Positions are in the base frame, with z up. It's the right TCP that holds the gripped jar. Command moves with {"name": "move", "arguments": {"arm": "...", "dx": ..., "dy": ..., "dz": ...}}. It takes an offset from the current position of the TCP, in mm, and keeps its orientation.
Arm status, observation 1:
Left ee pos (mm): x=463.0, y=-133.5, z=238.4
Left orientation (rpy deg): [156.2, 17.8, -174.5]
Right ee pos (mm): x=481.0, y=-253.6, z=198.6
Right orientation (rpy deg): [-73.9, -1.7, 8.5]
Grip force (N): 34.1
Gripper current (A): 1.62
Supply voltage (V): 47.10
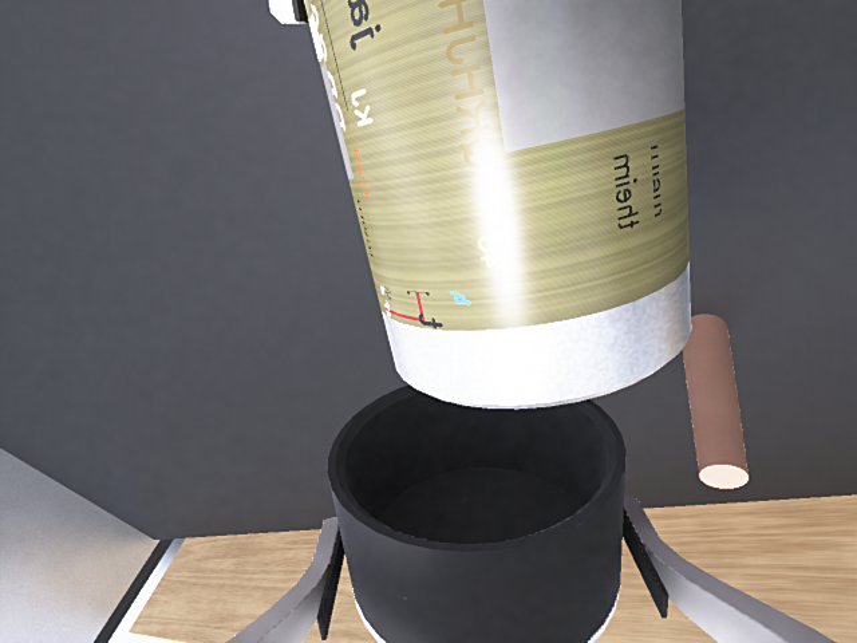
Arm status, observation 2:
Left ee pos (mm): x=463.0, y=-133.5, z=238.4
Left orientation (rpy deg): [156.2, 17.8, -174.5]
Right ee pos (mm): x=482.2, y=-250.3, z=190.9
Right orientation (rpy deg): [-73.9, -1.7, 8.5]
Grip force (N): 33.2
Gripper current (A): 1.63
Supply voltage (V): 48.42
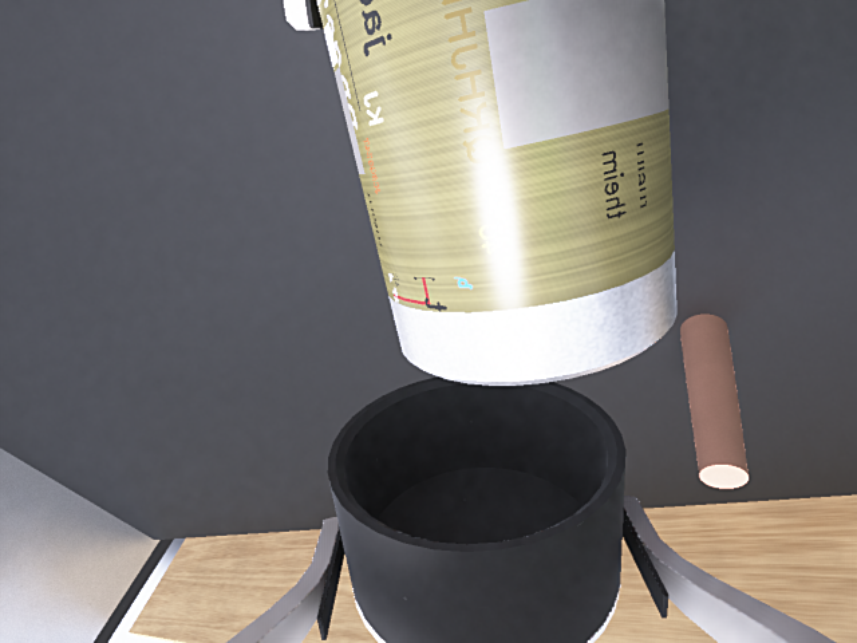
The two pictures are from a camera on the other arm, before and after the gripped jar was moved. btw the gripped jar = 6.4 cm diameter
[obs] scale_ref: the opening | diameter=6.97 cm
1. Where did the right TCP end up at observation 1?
x=481.0, y=-253.6, z=198.6
